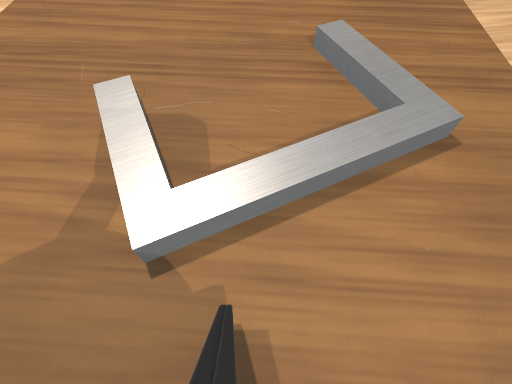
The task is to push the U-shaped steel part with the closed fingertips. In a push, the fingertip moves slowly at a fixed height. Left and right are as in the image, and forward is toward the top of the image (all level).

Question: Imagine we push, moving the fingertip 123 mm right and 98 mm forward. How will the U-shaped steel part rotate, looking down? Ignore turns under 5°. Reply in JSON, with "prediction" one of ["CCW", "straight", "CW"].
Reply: {"prediction": "straight"}

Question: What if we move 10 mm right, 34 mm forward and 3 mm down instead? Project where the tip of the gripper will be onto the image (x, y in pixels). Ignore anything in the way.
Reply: (256, 223)

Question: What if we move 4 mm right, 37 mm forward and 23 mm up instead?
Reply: (238, 180)

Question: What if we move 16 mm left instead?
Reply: (178, 313)
